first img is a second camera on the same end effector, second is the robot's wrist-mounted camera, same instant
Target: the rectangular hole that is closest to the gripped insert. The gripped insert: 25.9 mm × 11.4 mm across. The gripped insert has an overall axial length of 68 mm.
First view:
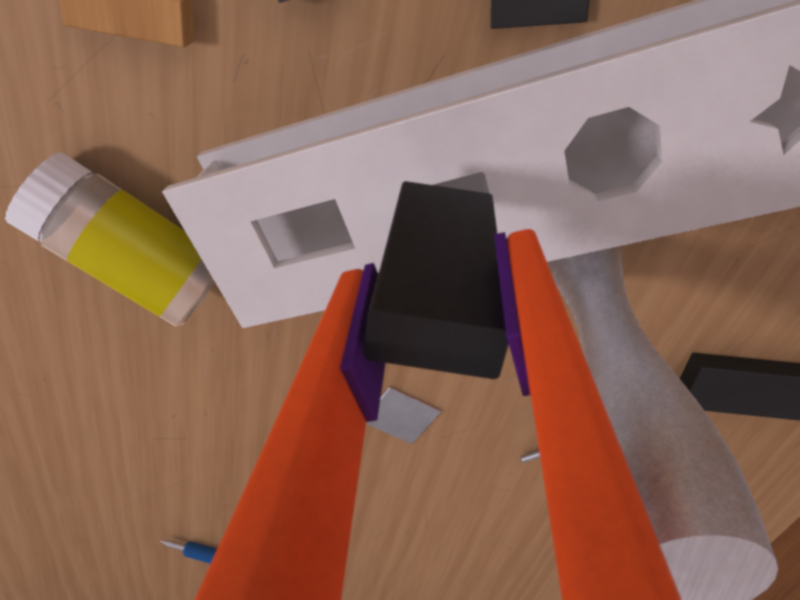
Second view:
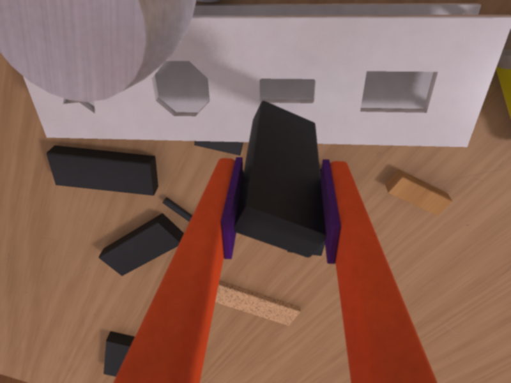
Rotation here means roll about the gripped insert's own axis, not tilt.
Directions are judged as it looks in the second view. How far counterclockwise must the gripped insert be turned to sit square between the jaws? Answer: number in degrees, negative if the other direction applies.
24.1

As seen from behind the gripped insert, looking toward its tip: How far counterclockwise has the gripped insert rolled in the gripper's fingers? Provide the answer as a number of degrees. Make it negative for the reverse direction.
-24.1

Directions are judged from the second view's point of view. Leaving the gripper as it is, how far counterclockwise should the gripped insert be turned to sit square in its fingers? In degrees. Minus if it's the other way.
24.1

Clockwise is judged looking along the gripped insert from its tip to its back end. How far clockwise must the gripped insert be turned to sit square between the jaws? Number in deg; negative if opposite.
24.1
